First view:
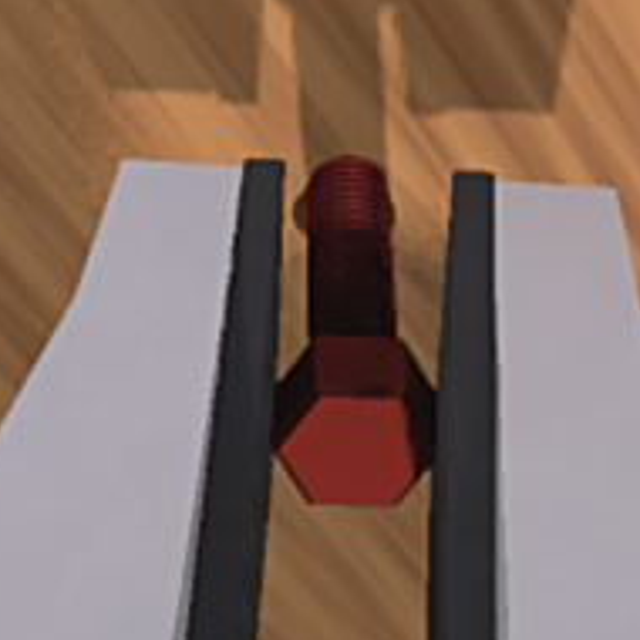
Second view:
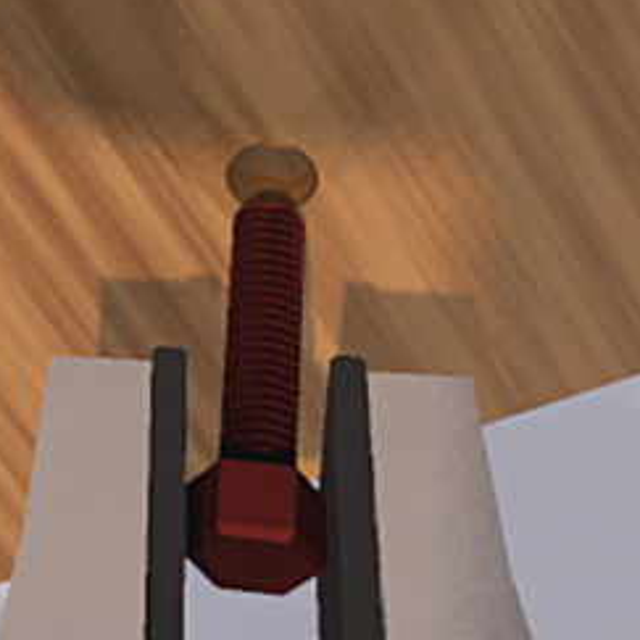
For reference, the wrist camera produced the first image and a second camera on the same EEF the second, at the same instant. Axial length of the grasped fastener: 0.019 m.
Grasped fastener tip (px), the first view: [347, 189]
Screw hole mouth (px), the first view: [343, 214]
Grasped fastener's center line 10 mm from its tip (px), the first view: [352, 317]
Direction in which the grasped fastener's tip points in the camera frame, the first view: [-0.03, -0.51, 0.86]
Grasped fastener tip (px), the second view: [268, 221]
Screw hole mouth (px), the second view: [272, 178]
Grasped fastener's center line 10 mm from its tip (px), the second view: [260, 390]
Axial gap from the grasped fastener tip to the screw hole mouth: 0.6 mm
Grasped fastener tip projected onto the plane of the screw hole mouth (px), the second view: [268, 213]
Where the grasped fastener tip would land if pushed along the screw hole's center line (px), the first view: [348, 179]

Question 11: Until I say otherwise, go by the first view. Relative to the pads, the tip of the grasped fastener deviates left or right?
Left

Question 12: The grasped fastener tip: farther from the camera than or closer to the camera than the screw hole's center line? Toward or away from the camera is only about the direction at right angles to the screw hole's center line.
Closer

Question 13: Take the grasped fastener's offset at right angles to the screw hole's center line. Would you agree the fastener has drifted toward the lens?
Yes

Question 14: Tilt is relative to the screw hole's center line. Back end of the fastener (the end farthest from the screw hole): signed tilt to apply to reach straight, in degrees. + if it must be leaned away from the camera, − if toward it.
14°

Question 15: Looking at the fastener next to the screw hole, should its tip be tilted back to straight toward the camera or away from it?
Its tip should be tilted back toward the camera.
